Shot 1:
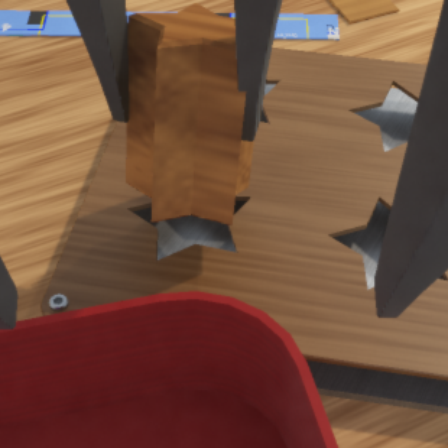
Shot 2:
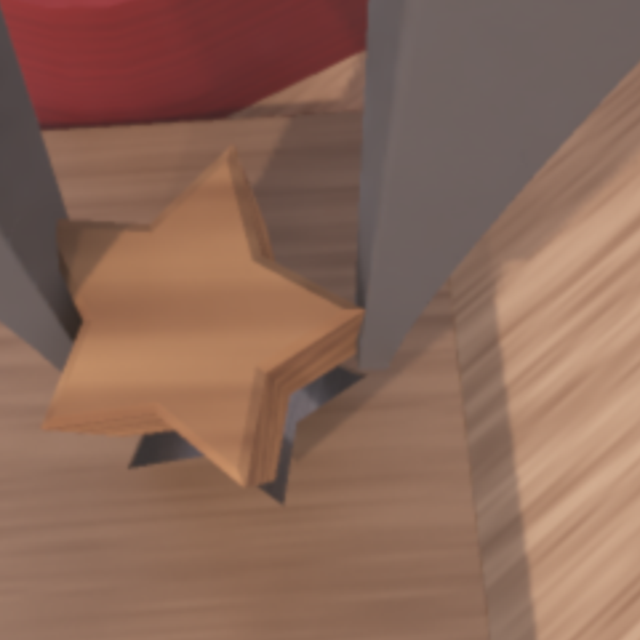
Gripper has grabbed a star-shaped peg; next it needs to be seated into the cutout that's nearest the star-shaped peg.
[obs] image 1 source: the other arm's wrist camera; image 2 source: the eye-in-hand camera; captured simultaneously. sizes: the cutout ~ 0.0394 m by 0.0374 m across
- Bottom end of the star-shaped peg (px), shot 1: (188, 198)
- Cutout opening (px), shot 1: (191, 217)
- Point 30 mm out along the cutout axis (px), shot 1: (186, 140)
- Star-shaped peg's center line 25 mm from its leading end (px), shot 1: (193, 120)
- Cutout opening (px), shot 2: (233, 384)
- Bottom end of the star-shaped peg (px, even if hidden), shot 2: (229, 354)
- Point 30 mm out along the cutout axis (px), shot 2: (220, 313)
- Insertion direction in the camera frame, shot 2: [0.00, 0.30, 0.95]
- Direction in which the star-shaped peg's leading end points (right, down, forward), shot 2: [0.03, 0.04, 1.00]
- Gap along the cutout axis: 9 mm
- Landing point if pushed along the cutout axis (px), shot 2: (233, 374)
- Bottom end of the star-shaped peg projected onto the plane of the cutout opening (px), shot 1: (190, 220)
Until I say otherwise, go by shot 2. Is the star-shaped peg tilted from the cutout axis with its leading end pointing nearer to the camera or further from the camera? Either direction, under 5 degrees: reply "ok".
Further
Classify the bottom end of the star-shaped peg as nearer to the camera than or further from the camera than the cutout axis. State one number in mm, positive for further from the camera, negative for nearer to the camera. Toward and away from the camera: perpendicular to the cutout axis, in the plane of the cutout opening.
2
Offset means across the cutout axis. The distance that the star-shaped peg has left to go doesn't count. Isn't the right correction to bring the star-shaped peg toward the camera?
Yes
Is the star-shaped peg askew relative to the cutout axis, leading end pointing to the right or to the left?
Right
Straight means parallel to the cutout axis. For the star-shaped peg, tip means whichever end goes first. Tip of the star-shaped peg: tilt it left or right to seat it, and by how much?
Left by 5°
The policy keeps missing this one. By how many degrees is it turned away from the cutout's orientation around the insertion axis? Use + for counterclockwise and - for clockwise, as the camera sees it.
-2°
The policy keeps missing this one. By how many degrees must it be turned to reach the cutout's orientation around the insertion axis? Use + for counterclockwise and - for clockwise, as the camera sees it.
2°
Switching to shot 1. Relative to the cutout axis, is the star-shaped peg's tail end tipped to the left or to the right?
Right
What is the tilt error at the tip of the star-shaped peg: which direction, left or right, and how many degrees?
Left, 7°
